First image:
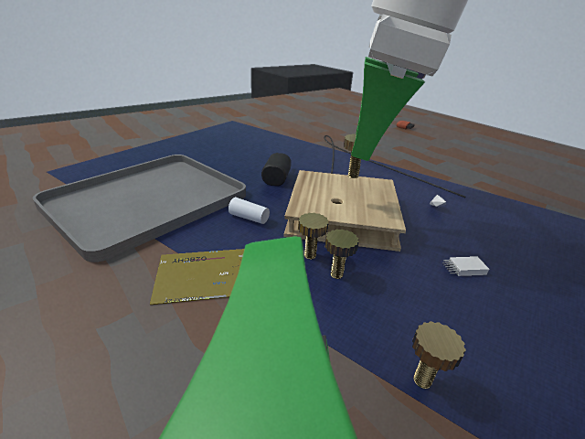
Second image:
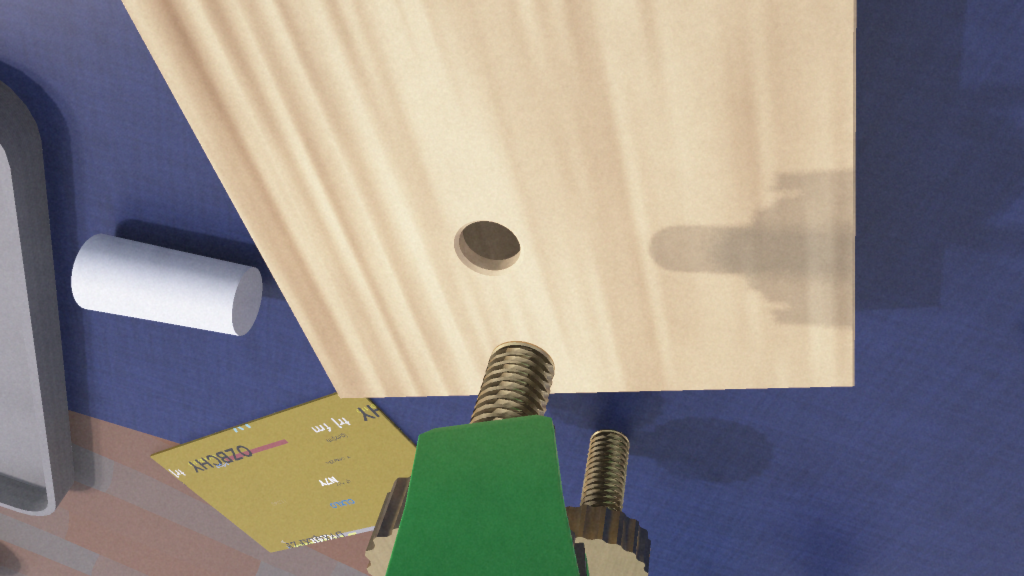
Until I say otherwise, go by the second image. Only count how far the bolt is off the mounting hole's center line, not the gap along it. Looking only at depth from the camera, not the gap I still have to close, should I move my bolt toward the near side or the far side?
Toward the far side.
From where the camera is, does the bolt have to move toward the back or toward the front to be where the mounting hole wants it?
back
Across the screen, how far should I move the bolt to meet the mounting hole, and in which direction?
10 mm to the left
